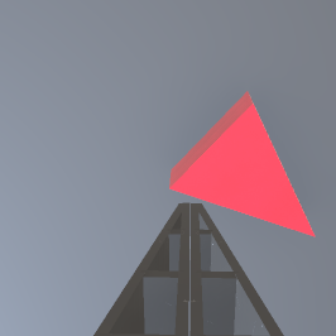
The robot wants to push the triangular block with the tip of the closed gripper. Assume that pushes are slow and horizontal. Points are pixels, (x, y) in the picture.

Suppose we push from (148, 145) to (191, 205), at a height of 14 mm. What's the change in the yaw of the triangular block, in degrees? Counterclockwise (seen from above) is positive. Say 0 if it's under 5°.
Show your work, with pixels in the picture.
In the picture, it goes mostly down.
The center of mass is at (244, 169).
The push's line passes left of the center of mass.
Pushing down, left of the center of mass, turns it counterclockwise.
Answer: 30
